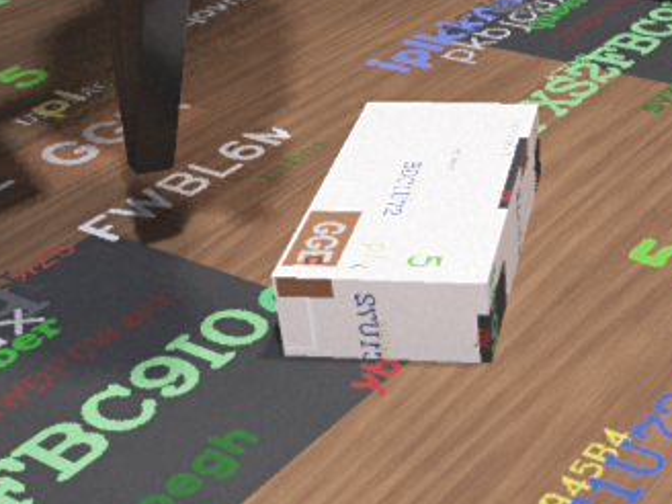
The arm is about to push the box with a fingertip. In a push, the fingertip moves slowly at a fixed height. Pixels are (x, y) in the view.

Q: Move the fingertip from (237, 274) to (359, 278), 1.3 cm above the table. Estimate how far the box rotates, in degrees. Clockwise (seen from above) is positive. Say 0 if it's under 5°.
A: -21
